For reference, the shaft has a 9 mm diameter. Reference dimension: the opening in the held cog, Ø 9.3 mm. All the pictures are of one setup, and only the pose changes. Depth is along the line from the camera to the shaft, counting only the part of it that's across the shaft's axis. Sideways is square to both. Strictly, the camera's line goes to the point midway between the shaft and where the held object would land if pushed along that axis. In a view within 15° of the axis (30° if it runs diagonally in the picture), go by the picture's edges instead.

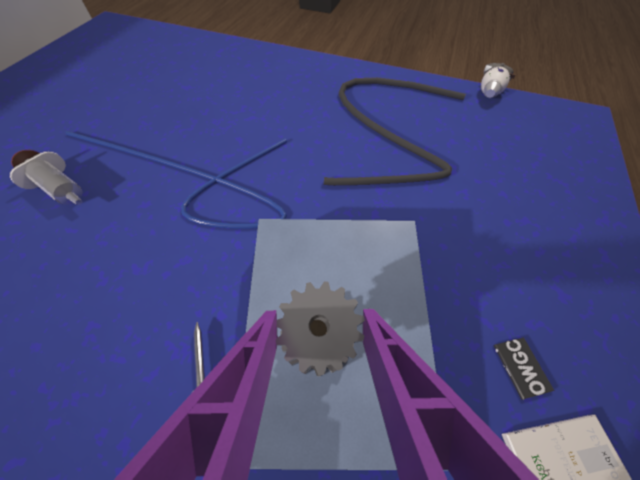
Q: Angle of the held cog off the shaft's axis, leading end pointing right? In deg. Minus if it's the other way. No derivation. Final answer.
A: 4

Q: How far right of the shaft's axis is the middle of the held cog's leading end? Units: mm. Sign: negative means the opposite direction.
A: 1.4

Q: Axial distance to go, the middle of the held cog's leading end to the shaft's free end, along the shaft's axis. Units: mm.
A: Hard to tell when looking along the axis: probably 0 to 7 mm. A side view would settle it.

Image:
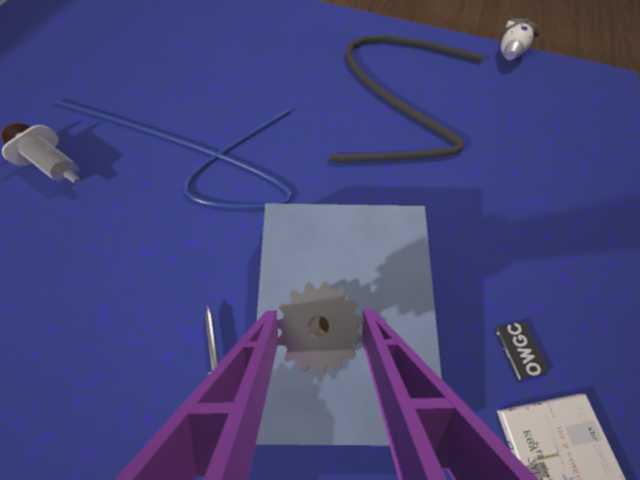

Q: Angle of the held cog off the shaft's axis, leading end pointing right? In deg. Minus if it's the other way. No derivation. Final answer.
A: 7

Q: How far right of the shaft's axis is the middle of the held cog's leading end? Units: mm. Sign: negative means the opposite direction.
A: -3.5

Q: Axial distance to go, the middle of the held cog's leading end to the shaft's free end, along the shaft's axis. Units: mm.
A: Hard to tell when looking along the axis: probably 0 to 10 mm. A side view would settle it.

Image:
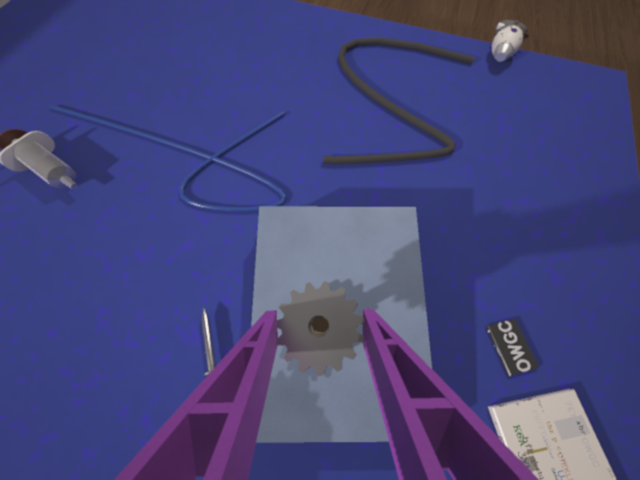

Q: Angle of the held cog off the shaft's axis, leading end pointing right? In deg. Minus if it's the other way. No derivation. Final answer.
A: 7

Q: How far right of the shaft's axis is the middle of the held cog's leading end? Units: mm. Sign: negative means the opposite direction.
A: 0.2

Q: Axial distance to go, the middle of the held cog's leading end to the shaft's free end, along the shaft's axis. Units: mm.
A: Hard to tell when looking along the axis: probably 0 to 14 mm. A side view would settle it.

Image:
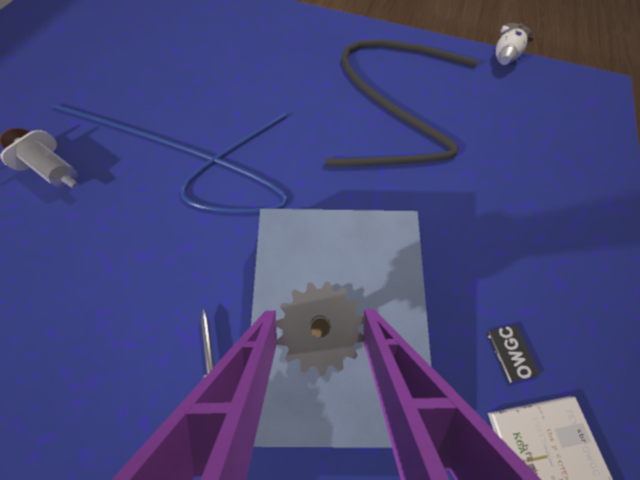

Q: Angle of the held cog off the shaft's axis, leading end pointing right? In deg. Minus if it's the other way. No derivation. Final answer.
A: 0

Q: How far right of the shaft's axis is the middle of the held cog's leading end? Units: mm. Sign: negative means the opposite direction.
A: 0.0

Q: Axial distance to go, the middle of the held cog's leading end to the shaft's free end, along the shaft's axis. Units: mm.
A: Hard to tell when looking along the axis: probably 0 to 14 mm. A side view would settle it.

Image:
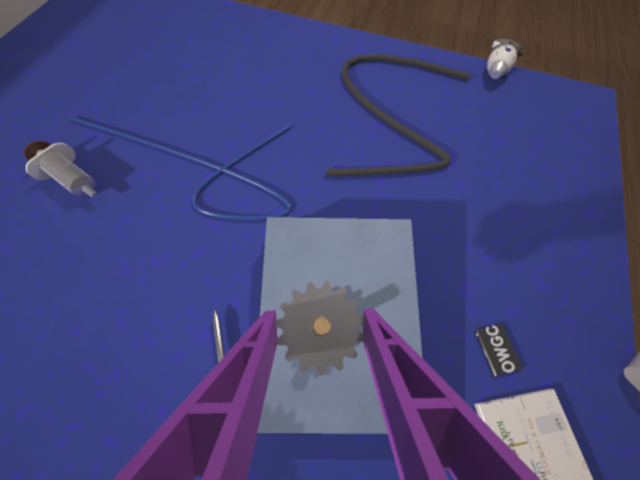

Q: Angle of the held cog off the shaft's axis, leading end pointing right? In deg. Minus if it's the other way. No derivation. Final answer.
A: 1

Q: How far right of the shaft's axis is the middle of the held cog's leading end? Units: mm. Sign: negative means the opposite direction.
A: -1.3

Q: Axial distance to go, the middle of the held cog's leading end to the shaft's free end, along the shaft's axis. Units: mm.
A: Hard to tell when looking along the axis: probably 15 to 32 mm. A side view would settle it.

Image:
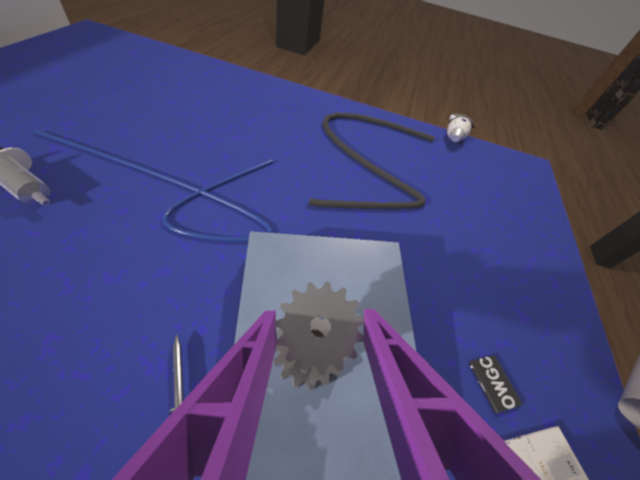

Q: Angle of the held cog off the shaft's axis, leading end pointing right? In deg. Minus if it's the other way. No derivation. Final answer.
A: 0

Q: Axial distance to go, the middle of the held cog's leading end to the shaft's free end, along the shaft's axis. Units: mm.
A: Hard to tell when looking along the axis: probably 0 to 10 mm. A side view would settle it.
